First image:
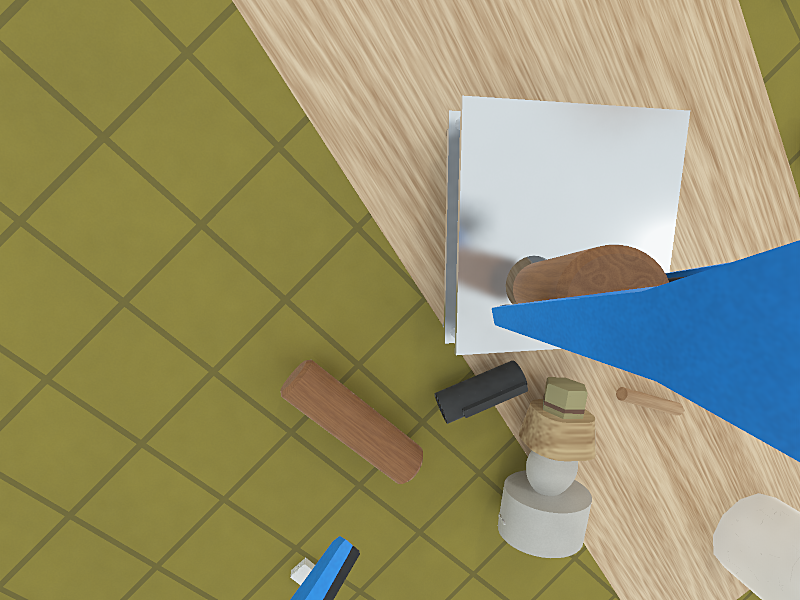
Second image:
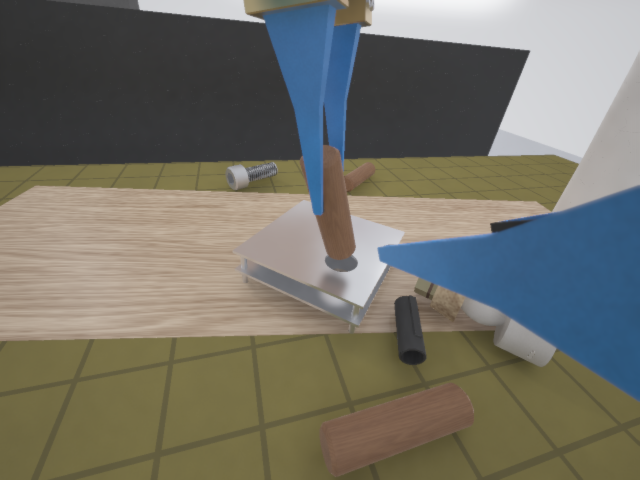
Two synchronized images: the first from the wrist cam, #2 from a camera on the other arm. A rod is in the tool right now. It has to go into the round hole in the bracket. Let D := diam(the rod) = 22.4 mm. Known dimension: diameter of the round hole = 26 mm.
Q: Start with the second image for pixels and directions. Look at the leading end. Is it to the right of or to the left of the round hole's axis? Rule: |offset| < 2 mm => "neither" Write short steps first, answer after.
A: Leading end at [341, 249], round hole at [341, 261]
Gap along the axis ≈ 14.1 mm
Pushed straight in, it lands at [338, 264]
Its miss has a component of 1.9 px to the left
Scale that way ≈ 1.3 px/mm
Offset = 1.9 / 1.3 = 1.5 mm
Answer: neither

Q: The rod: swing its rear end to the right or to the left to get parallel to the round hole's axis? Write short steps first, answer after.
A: Leading end at [341, 249]
50 mm back along its center line: [329, 198]
If it were straight, that would be at [350, 186]
The difference has a component of 18.3 px to the left
At about 1.59 px/mm, that's 18.3 / 1.59 = 11.5 mm
Its rear end leans asin(11.5 / 50) = 13° that way, so its leading end points to the right
Answer: Right

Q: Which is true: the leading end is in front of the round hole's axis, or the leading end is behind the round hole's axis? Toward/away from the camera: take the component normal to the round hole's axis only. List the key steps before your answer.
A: The second image: leading end at [341, 249], round hole at [341, 261]
The first image: leading end at [539, 288], round hole at [532, 284]
Let g be the gap along the axis, d the offset away from the second image's camera, and s the offset to the right in the second image
s ≈ -1.5 mm
In the second image it looks 8.6 mm out along the axis: 0.79 g + 0.61 d = 8.6
In the first image it looks 1.1 mm across the axis (down is positive): -0.57 d + 0.82 s = 1.1
Solving: g = 14.0 mm, d = -4.1 mm
Answer: In front

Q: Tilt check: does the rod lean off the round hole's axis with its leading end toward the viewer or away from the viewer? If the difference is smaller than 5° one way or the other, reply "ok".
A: Away
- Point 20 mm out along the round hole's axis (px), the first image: [557, 290]
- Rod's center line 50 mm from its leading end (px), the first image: [572, 293]
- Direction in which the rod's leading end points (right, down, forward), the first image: [0.17, -0.06, 0.98]
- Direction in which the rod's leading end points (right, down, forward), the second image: [0.20, 0.64, 0.74]
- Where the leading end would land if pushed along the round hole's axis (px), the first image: [523, 284]
